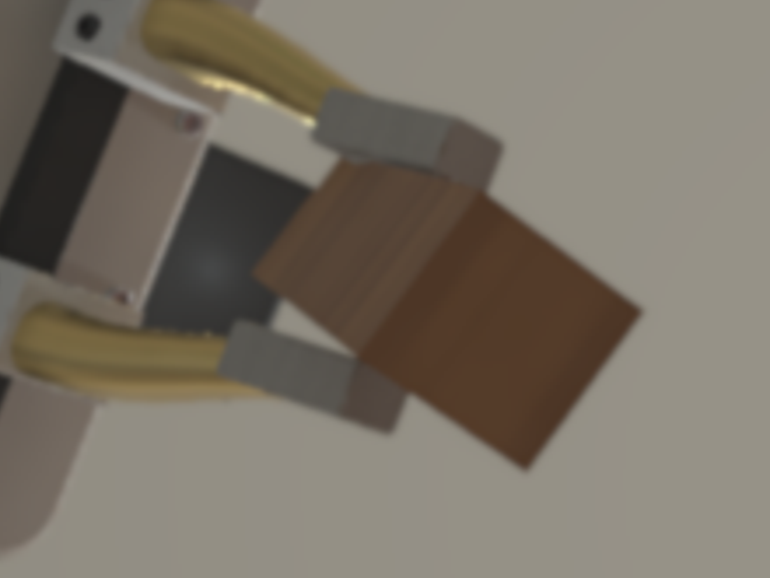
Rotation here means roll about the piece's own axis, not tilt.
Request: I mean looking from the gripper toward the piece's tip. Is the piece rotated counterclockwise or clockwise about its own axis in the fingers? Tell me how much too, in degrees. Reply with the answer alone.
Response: 14° counterclockwise

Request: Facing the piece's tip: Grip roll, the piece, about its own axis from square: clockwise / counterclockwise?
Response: Clockwise

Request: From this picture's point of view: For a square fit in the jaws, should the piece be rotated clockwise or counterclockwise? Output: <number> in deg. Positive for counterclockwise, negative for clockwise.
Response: 14
